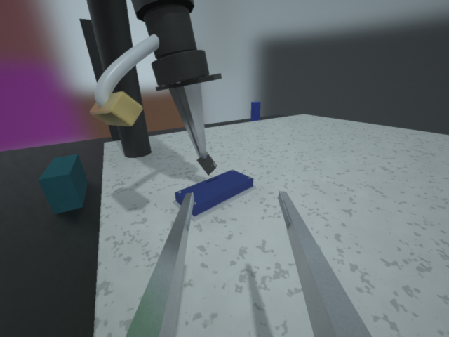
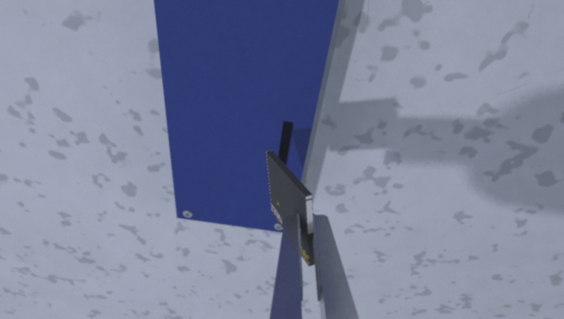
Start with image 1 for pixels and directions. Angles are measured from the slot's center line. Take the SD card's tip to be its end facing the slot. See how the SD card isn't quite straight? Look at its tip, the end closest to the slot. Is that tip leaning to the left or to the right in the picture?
Right

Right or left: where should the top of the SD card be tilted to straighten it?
right

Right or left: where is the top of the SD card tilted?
left

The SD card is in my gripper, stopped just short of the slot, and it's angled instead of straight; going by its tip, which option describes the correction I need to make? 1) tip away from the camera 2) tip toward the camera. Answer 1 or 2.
1

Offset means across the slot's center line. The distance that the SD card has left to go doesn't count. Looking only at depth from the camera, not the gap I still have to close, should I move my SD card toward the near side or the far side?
Toward the far side.

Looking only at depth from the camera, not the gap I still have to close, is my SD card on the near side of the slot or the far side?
It's on the near side.

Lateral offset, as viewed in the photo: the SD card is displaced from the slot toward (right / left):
Right

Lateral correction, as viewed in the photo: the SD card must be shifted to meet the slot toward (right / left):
Left
